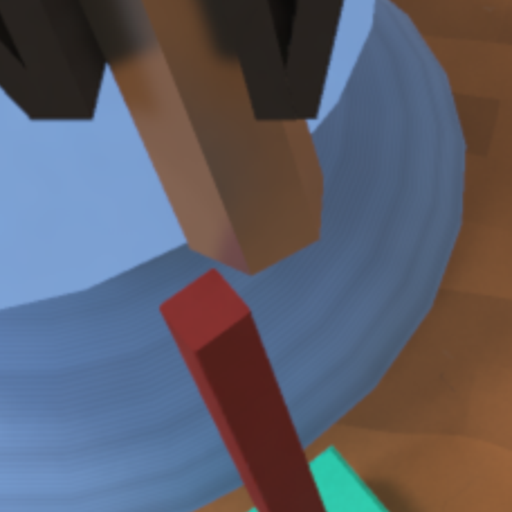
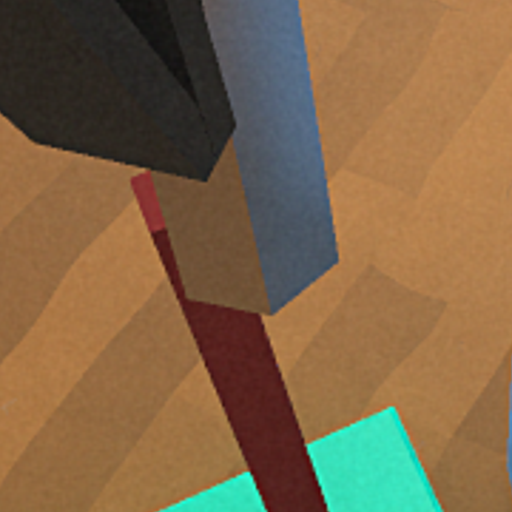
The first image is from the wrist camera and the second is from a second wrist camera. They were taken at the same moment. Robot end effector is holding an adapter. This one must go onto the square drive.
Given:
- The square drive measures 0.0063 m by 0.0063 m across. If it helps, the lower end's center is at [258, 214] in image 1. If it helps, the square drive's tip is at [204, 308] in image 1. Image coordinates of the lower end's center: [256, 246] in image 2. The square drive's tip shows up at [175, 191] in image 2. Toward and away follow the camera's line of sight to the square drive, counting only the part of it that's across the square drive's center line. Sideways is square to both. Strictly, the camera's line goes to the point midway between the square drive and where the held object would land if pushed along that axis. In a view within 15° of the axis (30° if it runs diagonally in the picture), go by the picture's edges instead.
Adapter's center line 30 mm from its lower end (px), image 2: [202, 4]
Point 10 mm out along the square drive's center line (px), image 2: [148, 122]
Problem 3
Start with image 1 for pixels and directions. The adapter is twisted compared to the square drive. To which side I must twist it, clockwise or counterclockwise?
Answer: Clockwise
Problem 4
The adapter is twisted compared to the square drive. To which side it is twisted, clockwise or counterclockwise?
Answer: Counterclockwise
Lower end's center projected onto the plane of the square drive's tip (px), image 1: [260, 221]
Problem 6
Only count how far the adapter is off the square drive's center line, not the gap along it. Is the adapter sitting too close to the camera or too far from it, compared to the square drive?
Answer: Too far
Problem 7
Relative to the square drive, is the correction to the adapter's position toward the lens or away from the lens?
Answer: Toward the lens
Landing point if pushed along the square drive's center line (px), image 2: [259, 254]
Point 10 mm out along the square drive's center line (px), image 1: [181, 254]
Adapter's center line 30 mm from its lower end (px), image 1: [182, 6]
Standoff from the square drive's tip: 1.2 mm
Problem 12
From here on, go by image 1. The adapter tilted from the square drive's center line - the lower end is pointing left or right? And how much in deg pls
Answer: Right, 0.9°
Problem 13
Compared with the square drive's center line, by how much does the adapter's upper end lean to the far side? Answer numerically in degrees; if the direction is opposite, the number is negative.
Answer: 3.1
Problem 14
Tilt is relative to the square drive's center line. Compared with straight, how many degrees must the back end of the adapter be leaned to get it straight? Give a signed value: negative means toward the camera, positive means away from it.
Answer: -3.1°
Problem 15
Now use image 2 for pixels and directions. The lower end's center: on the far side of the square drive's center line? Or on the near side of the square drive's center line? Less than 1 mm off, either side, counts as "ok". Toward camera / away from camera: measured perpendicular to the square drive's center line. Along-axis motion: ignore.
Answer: Near side
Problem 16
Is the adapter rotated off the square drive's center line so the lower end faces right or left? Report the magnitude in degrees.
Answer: Left, 3.2°
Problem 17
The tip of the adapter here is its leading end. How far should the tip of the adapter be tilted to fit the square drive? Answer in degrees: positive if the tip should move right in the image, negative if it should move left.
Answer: +3.2°
